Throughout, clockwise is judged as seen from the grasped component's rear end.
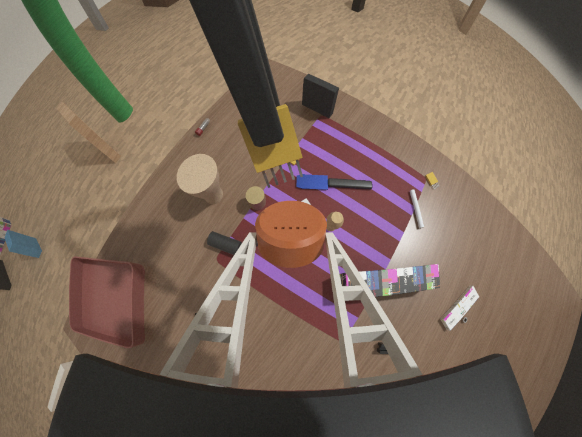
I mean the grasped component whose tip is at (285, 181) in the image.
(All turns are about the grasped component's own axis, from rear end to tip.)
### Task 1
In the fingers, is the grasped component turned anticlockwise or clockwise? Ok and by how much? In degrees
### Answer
anticlockwise, 11°

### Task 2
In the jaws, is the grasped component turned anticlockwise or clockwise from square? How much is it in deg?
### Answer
anticlockwise, 11°
